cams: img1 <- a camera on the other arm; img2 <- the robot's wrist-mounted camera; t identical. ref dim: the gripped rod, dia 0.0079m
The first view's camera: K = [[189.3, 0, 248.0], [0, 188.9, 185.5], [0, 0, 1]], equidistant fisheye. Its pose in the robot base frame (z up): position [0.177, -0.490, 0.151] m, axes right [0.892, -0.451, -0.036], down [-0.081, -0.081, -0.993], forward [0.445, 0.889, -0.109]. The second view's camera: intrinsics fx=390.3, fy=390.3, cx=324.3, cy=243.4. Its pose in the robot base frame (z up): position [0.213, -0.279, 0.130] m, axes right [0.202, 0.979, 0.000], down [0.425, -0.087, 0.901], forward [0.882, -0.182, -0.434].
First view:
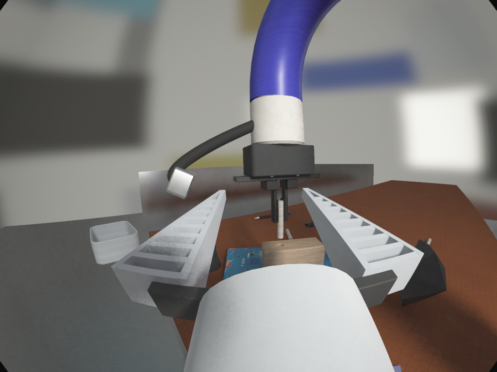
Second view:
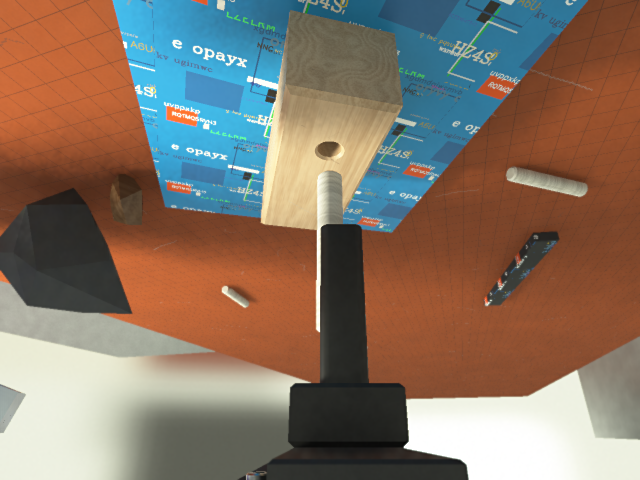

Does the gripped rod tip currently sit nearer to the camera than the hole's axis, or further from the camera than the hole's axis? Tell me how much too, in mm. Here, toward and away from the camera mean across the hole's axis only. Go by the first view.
0 mm

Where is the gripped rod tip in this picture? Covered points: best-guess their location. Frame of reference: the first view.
(280, 238)

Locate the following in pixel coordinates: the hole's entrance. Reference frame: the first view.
(280, 244)

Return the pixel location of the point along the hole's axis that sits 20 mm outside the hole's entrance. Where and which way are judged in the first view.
(280, 231)

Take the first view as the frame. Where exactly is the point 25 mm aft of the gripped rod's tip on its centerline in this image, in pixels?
(280, 220)

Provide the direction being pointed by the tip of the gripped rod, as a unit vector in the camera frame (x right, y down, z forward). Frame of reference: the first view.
[0.04, 0.99, 0.11]

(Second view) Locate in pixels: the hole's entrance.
(329, 151)

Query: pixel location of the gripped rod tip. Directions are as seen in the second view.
(329, 175)

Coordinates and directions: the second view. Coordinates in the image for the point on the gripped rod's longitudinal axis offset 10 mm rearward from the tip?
(330, 202)

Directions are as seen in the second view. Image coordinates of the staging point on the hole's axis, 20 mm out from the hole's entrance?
(329, 201)

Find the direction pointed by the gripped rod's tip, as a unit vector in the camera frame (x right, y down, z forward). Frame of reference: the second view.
[0.00, -0.90, 0.43]

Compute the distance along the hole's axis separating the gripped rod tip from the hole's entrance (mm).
10 mm

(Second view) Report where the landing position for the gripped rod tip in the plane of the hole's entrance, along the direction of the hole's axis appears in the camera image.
(329, 151)

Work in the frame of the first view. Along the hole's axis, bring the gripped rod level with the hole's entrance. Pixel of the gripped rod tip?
(280, 244)
